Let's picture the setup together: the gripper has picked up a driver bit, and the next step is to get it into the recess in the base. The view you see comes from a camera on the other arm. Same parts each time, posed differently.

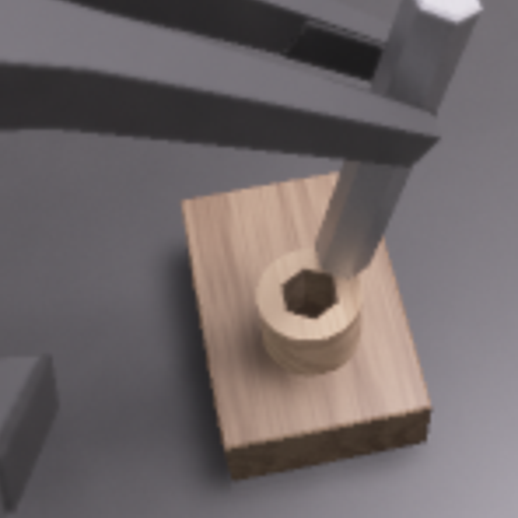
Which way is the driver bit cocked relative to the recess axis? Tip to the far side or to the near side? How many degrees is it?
near side, 2 degrees
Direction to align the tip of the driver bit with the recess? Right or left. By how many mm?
left, 4.5 mm
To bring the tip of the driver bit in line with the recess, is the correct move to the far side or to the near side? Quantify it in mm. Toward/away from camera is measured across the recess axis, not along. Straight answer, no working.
near side, 3.8 mm
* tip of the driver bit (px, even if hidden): (341, 257)
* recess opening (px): (309, 293)
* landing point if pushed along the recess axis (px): (341, 269)
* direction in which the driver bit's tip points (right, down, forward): [-0.23, 0.54, 0.81]

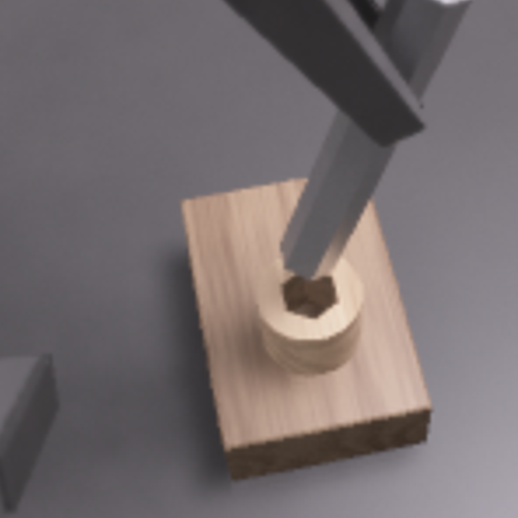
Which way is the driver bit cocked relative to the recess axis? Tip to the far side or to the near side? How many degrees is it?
near side, 5 degrees
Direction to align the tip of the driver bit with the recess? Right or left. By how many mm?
right, 0.3 mm
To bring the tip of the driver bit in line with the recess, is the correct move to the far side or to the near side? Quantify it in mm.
near side, 2.4 mm
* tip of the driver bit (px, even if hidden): (305, 259)
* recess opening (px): (309, 293)
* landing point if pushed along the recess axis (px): (306, 279)
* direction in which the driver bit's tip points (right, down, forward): [-0.32, 0.58, 0.75]

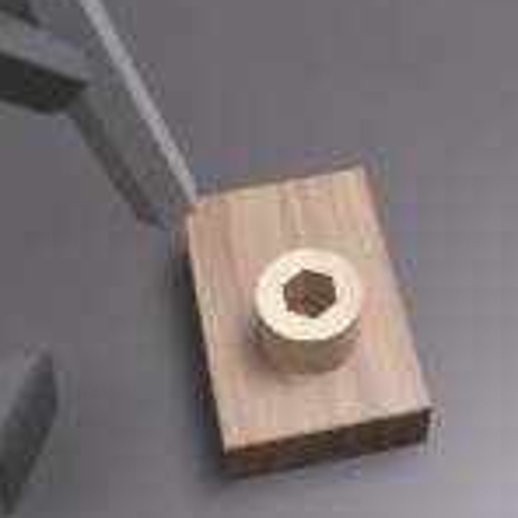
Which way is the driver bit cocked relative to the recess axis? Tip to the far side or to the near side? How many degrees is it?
far side, 5 degrees
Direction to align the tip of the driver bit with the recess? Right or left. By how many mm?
right, 16.4 mm
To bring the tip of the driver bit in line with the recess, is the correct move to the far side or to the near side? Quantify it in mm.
0.0 mm
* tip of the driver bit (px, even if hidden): (167, 203)
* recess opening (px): (309, 293)
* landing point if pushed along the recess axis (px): (192, 310)
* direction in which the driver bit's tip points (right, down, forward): [0.13, 0.42, 0.90]

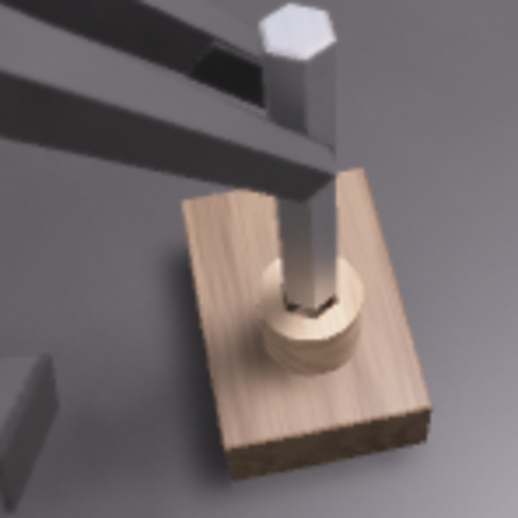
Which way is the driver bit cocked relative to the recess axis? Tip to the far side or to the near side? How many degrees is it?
0 degrees
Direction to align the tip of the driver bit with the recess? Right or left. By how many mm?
0.0 mm
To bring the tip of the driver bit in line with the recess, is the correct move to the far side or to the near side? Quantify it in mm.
0.0 mm
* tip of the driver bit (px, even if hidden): (309, 286)
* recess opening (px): (309, 293)
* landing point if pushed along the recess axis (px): (309, 293)
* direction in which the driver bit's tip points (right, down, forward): [-0.01, 0.53, 0.85]

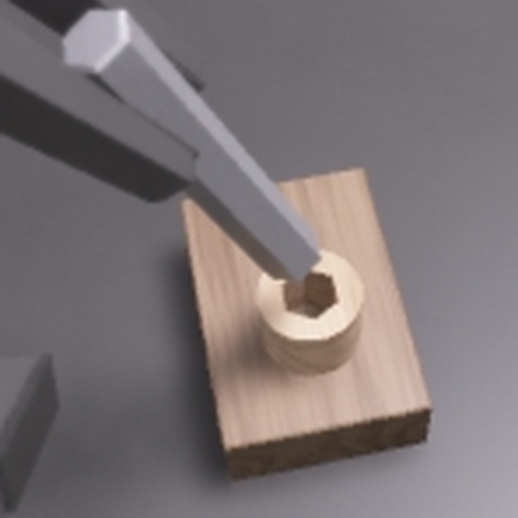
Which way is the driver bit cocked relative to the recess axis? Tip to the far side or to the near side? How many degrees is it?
far side, 5 degrees
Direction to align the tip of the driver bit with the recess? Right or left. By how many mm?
right, 1.6 mm
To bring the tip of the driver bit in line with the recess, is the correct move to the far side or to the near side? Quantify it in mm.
far side, 1.1 mm
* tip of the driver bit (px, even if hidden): (295, 257)
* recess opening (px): (309, 293)
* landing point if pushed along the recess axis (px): (298, 301)
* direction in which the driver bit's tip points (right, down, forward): [0.33, 0.40, 0.85]
